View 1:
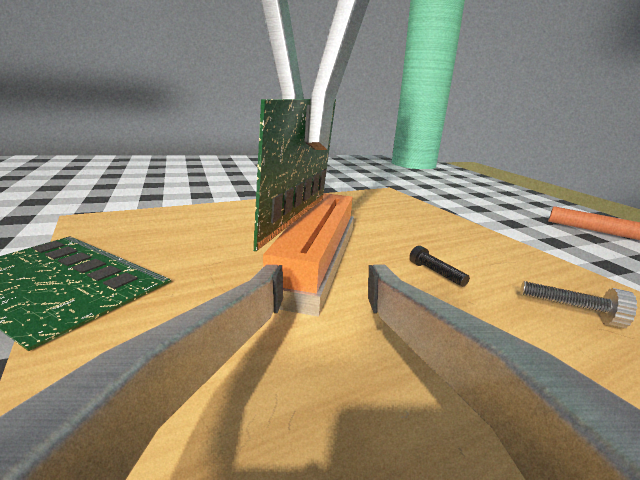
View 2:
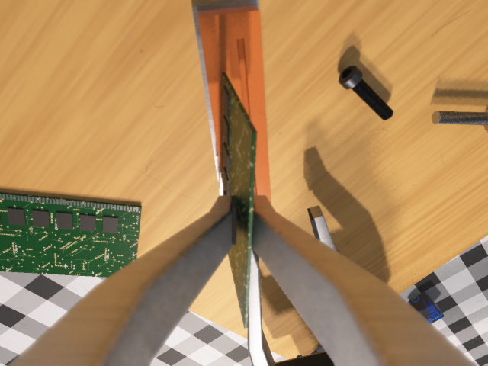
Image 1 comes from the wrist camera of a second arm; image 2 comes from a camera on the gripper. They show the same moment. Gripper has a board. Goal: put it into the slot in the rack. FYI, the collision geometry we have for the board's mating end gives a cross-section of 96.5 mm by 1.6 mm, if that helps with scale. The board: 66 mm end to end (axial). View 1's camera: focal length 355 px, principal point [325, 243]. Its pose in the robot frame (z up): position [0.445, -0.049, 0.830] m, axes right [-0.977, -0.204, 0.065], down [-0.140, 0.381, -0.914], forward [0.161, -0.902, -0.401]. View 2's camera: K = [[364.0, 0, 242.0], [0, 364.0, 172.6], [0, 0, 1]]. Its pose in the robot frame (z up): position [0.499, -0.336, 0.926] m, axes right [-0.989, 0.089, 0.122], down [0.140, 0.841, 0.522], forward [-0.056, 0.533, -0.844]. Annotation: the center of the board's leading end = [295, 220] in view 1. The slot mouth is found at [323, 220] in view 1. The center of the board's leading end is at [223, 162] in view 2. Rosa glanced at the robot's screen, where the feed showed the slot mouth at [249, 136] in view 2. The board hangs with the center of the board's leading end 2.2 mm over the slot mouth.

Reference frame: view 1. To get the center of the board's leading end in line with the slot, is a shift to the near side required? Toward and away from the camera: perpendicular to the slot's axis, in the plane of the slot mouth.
No
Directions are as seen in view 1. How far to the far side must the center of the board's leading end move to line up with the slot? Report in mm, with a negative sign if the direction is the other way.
9
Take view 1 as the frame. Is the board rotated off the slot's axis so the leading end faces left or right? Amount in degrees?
4° left
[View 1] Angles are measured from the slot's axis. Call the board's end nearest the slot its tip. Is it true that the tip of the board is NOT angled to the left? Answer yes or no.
no
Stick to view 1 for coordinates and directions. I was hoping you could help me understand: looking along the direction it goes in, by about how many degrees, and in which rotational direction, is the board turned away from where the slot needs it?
7° clockwise
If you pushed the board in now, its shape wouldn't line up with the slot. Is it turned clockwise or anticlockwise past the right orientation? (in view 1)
It's turned clockwise past it.
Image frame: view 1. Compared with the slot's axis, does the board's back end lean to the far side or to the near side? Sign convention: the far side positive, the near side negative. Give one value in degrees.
-1
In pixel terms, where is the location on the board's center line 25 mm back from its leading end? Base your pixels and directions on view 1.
[299, 178]
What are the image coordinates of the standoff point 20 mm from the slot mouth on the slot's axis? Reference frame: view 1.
[326, 188]
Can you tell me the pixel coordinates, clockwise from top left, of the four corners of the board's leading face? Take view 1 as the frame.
[255, 249], [319, 200], [321, 200], [258, 250]
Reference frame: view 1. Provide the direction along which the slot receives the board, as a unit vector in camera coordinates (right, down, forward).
[-0.07, 0.91, 0.40]
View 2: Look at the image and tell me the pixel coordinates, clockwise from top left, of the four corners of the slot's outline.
[237, 41], [244, 40], [258, 208], [252, 209]
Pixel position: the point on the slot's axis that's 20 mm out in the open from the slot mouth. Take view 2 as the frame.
[254, 154]
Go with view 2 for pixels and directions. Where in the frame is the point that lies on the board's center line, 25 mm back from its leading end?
[231, 188]
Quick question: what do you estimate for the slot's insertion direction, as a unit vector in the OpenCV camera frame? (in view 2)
[-0.12, -0.52, 0.84]
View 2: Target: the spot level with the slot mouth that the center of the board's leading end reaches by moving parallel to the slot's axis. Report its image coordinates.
[223, 160]
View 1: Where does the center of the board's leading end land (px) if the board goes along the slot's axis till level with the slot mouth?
[294, 223]
